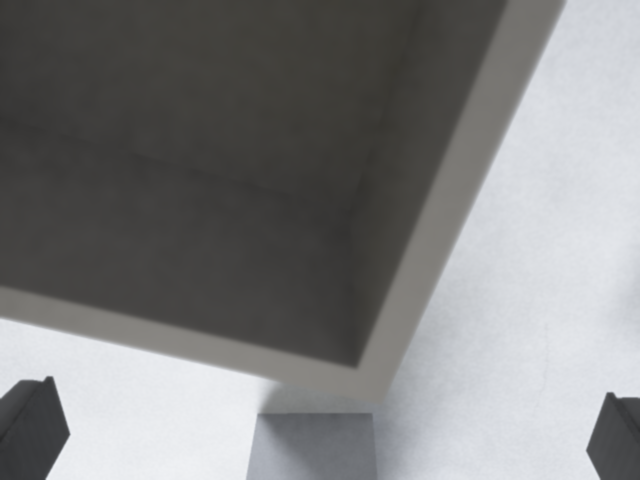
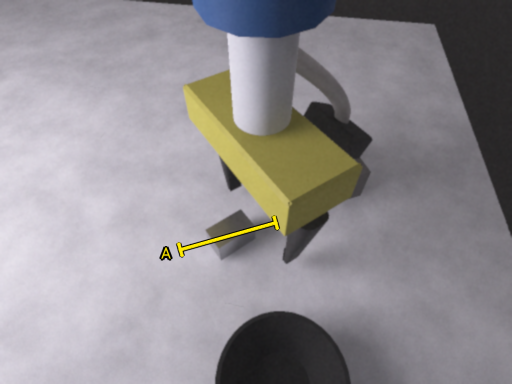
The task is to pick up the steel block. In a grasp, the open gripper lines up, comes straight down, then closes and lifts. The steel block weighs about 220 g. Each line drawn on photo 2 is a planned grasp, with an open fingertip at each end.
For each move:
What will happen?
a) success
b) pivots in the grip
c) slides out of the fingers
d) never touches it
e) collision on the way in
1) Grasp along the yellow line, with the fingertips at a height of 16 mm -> a
